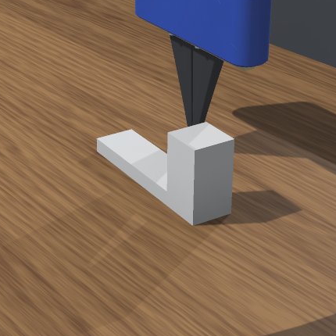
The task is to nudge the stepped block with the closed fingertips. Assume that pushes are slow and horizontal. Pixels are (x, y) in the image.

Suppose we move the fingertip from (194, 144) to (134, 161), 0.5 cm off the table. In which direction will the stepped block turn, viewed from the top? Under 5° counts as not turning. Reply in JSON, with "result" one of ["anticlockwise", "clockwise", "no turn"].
{"result": "anticlockwise"}

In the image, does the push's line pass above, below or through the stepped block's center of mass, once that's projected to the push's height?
Above it

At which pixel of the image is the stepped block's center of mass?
(178, 169)

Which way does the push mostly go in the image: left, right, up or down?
left
